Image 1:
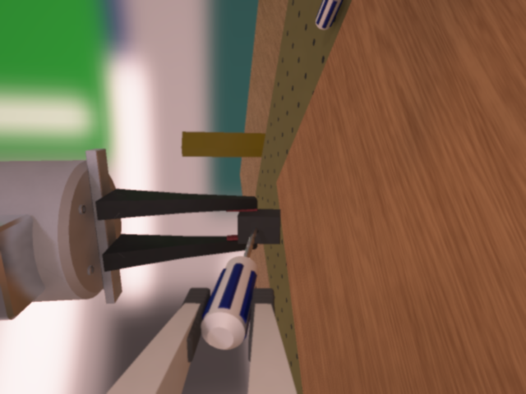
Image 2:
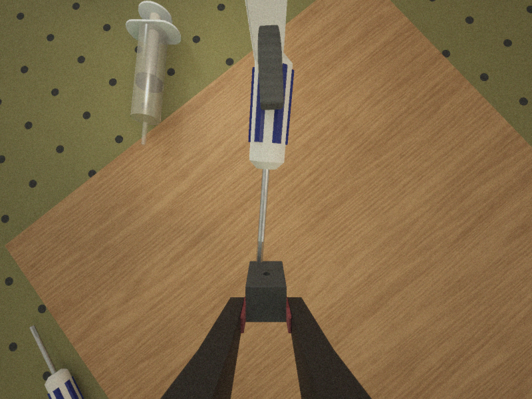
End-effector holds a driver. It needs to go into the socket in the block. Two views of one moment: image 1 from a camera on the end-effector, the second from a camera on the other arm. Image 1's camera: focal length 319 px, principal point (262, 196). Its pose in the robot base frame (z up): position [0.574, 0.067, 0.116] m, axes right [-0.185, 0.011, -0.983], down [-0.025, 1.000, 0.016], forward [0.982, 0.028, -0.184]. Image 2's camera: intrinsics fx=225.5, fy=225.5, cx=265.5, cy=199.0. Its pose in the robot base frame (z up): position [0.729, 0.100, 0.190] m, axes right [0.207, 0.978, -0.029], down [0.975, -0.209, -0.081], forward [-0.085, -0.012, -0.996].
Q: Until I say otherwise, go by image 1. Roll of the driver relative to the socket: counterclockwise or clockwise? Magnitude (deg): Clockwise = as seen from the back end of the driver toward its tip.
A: Unclear from this view: probably between 8° counterclockwise and 52° counterclockwise. I'd look again from closer, or from another side.
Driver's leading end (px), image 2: (259, 261)
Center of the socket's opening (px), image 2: (266, 273)
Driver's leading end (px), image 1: (255, 229)
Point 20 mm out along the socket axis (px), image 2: (266, 230)
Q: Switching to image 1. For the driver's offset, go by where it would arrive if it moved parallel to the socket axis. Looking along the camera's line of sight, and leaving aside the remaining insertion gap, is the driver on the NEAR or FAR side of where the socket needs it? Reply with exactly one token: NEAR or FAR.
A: NEAR
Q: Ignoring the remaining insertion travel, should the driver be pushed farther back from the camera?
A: Yes.
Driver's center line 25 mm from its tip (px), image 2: (263, 207)
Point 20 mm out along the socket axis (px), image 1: (252, 244)
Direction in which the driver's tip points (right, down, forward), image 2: [-0.07, 0.98, 0.21]
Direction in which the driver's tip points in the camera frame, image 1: [0.11, -0.31, 0.95]
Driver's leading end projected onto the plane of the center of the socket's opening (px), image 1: (256, 225)
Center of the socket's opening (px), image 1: (255, 231)
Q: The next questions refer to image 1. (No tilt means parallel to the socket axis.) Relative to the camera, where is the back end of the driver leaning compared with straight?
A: Away from the camera
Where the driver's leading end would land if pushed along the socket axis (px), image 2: (259, 273)
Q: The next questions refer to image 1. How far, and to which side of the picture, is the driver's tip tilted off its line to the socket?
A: 2° to the right
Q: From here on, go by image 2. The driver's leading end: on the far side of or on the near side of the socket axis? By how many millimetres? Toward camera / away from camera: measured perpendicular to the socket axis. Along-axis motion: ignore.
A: 0.3 mm to the far side
